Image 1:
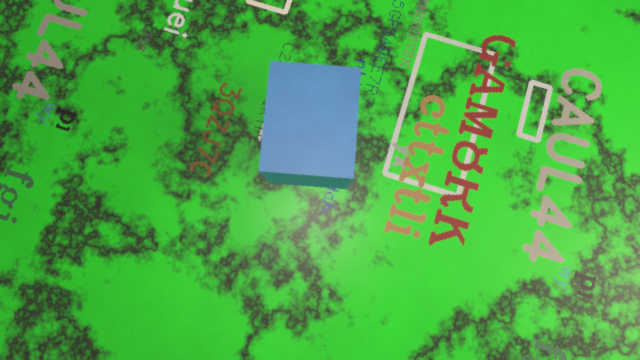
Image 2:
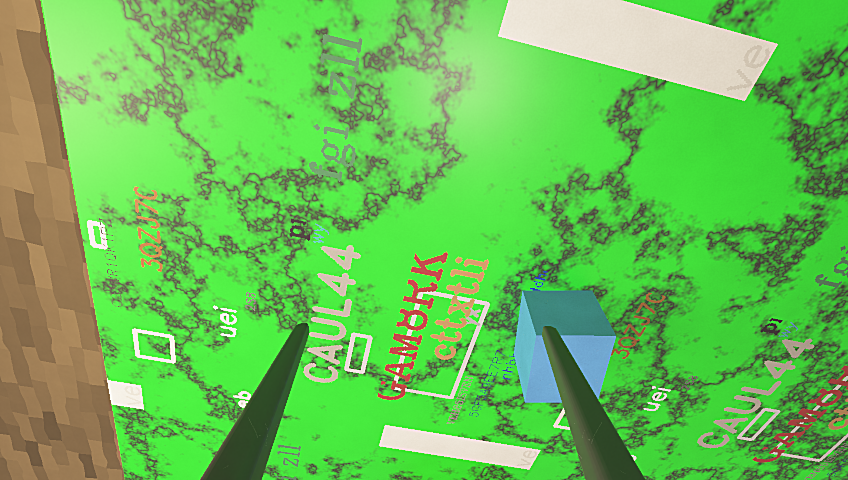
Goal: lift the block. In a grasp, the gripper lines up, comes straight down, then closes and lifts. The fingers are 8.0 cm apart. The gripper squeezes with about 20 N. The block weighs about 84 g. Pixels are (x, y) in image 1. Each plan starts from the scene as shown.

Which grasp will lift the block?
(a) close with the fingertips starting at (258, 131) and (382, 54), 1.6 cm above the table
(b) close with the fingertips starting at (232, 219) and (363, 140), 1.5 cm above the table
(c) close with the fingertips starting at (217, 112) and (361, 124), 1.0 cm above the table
(c)

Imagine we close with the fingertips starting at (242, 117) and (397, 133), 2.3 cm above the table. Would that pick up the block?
Yes.

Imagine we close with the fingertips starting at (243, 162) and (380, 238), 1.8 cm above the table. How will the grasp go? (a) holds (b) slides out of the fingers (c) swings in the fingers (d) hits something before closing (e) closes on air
b
